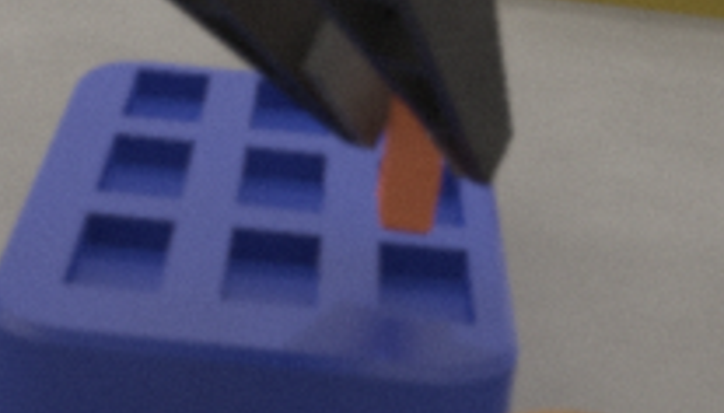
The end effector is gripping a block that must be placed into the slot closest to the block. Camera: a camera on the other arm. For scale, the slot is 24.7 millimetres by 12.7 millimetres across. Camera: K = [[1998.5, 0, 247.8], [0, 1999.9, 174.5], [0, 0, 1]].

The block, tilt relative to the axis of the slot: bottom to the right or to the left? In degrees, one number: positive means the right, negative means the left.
-2

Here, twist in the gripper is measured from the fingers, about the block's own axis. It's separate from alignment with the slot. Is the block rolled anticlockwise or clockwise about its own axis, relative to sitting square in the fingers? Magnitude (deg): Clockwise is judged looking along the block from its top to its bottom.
anticlockwise, 31 deg

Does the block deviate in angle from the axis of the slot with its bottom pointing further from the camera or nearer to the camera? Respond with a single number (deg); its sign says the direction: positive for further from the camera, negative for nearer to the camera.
-9

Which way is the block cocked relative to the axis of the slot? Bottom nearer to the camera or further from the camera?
nearer
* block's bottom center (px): (402, 218)
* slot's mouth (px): (424, 281)
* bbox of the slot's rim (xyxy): [377, 240, 476, 325]
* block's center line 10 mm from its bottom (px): (413, 144)
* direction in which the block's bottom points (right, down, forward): [-0.13, 0.97, 0.21]
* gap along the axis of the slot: 9 mm
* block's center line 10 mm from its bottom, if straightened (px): (410, 147)
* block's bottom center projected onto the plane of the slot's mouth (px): (395, 278)
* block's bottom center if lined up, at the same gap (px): (432, 220)
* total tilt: 10 deg
